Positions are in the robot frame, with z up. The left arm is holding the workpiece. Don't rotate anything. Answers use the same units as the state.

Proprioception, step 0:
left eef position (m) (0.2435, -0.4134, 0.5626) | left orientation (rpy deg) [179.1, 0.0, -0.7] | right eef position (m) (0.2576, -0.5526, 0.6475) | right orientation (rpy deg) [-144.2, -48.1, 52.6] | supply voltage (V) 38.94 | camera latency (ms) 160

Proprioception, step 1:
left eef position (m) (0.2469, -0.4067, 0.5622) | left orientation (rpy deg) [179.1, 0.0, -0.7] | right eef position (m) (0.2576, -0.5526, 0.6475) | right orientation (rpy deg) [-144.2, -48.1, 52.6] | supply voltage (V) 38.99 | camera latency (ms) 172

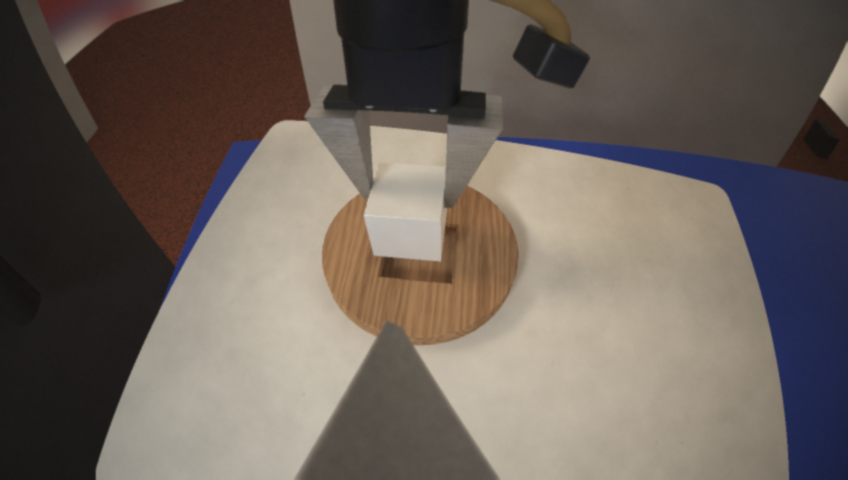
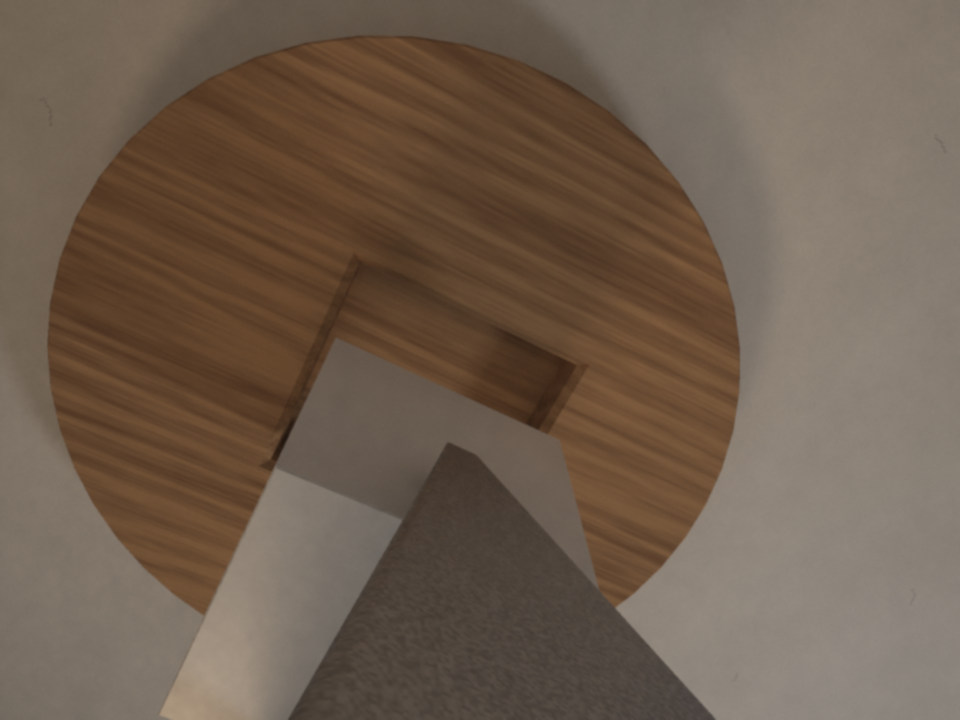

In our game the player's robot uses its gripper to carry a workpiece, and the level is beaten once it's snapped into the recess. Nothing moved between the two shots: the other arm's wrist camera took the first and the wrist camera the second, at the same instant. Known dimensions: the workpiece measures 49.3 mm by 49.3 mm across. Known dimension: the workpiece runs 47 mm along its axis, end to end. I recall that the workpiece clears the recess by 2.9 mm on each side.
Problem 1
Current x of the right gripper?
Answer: 0.2576
